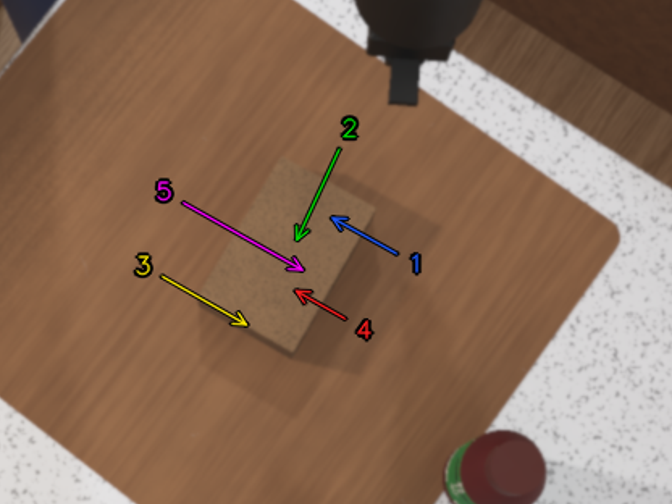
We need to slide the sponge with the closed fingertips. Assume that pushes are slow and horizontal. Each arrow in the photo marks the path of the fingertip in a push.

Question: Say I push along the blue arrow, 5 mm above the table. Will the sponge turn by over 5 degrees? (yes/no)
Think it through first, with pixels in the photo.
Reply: The push goes from [396, 253] to [332, 218].
In the photo, it goes mostly left.
The center of mass is at [286, 257].
The push's line passes above the center of mass.
Pushing left, above the center of mass, turns it counterclockwise.
Answer: yes
